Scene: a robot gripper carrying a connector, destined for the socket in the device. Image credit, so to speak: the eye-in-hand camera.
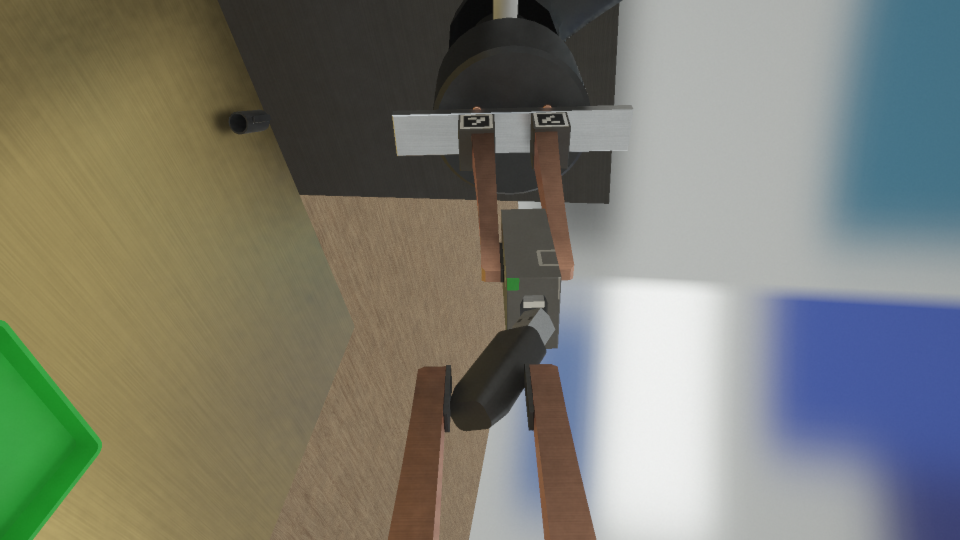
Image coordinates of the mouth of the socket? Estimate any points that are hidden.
(534, 306)
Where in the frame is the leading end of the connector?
(538, 320)
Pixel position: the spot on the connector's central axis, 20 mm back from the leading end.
(509, 359)
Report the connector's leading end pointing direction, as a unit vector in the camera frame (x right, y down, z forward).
[0.44, -0.44, 0.79]
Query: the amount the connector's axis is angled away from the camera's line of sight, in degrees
38.2
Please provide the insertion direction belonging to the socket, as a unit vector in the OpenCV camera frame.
[0.00, -0.49, 0.87]
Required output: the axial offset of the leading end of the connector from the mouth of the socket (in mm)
16.9
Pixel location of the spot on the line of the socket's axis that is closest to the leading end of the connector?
(539, 338)
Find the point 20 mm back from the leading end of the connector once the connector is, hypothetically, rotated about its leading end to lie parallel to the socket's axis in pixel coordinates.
(545, 365)
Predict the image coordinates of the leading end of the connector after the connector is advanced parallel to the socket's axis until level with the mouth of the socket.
(533, 288)
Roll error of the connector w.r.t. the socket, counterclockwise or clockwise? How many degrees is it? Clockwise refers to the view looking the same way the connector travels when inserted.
27.2° counterclockwise
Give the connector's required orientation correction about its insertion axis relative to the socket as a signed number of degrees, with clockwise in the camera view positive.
27.2°
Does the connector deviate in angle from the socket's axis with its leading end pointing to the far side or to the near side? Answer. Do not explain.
far side
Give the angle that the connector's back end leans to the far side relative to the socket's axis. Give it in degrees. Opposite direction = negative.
-5.1
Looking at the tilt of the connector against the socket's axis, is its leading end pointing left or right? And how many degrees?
25.5° right
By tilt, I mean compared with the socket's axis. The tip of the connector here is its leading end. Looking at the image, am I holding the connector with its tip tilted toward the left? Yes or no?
No
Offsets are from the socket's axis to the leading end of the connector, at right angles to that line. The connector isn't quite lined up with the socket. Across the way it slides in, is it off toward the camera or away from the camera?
toward
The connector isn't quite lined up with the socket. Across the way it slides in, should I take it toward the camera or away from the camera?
away
